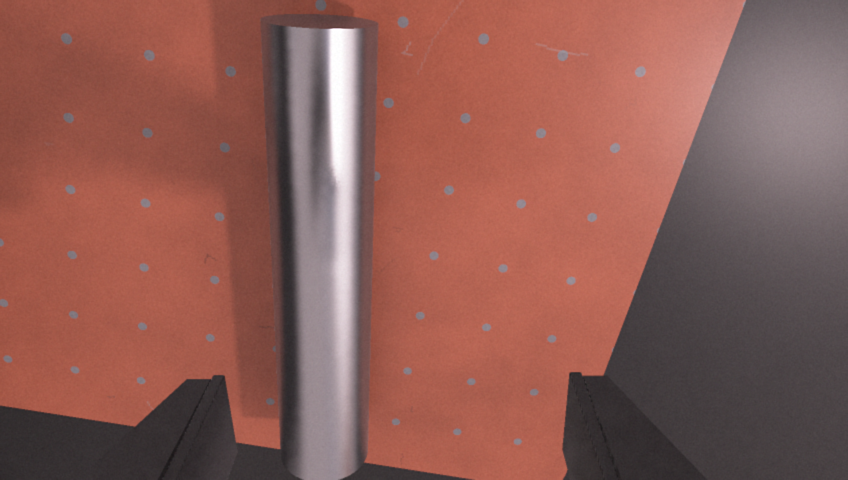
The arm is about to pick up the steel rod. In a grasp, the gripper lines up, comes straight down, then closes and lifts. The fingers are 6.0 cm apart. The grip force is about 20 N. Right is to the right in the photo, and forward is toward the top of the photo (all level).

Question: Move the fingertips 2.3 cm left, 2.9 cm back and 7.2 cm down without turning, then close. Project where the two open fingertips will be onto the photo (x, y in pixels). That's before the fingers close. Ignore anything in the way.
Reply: (231, 333) and (432, 331)

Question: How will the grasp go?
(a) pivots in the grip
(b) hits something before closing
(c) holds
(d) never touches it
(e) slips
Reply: c
